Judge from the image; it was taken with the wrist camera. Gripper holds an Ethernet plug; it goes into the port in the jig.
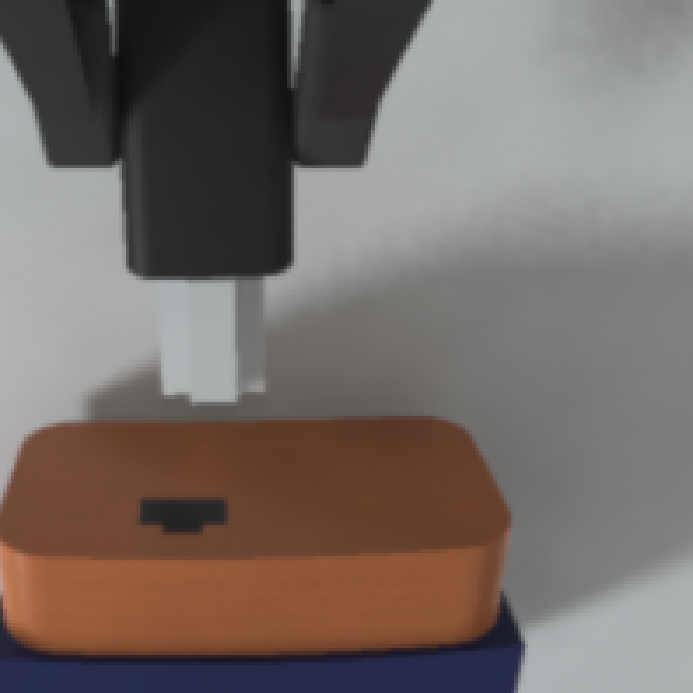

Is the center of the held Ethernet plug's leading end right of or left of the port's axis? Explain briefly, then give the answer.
Leading end at [213, 381], port at [183, 511]
Gap along the axis ≈ 26.3 mm
Pushed straight in, it lands at [215, 564]
Its miss has a component of 31.1 px right
Scale that way ≈ 7.54 px/mm
Offset = 31.1 / 7.54 = 4.1 mm
Final answer: Right
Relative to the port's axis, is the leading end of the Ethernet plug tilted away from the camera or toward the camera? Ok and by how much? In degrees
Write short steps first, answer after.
Leading end at [213, 381]
30 mm back along its center line: [206, 129]
If it were straight, that would be at [211, 127]
The difference has a component of 2.1 px toward the camera
At about 1.77 px/mm, that's 2.1 / 1.77 = 1.2 mm
Its tail end leans asin(1.2 / 30) = 2° that way, so its leading end points away from the camera
Final answer: 2° away
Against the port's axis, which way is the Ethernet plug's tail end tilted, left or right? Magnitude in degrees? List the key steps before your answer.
Leading end at [213, 381]
30 mm back along its center line: [206, 129]
If it were straight, that would be at [211, 127]
The difference has a component of 5.3 px left
At about 9.3 px/mm, that's 5.3 / 9.3 = 0.6 mm
Its tail end leans asin(0.6 / 30) = 1° that way, so its leading end points right
Final answer: 1° left
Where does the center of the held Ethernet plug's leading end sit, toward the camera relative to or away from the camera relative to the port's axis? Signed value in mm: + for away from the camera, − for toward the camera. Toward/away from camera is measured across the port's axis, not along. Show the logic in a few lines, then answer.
Leading end at [213, 381], port at [183, 511]
Gap along the axis ≈ 26.3 mm
Pushed straight in, it lands at [215, 564]
Its miss has a component of 53.4 px toward the camera
Scale that way ≈ 4.12 px/mm
Offset = 53.4 / 4.12 = 13.0 mm
Final answer: -13.0
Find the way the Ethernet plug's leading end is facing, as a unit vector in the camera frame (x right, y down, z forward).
[0.03, 0.97, 0.25]
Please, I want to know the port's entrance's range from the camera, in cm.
14.3 cm
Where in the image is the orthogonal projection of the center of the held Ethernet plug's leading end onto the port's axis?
[179, 339]
